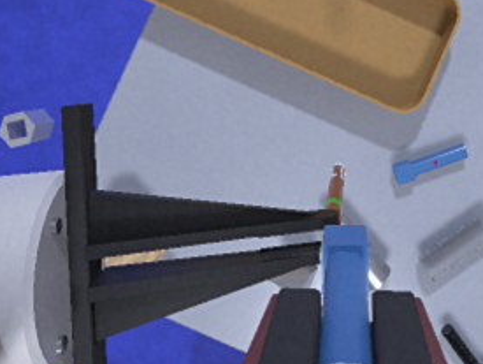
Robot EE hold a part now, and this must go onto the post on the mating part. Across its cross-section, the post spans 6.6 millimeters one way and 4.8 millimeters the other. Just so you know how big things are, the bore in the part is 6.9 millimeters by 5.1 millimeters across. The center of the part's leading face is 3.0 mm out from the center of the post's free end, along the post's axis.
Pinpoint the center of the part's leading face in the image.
(345, 248)
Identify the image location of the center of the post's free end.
(327, 258)
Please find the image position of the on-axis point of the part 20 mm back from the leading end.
(345, 284)
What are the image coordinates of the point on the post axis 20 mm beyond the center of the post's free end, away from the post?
(324, 288)
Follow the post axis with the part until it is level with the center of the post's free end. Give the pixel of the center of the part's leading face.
(345, 245)
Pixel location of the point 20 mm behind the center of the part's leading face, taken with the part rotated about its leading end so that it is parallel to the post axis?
(344, 278)
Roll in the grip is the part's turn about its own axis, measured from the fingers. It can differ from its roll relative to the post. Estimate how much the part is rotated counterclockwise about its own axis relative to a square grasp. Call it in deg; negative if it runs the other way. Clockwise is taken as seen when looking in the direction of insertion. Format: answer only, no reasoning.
0
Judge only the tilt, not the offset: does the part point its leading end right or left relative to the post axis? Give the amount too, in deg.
1° left
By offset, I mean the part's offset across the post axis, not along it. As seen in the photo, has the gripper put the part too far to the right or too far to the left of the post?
It has put it too far to the right.
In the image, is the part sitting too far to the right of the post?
Yes
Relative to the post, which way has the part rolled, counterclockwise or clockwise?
Clockwise
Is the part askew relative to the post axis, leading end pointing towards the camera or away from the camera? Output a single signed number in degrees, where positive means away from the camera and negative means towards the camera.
-5
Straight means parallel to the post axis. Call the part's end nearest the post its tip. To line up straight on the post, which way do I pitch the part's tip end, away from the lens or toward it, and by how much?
Away from the lens, 5°
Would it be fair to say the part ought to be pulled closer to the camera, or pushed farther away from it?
pushed
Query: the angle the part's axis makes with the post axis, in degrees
5
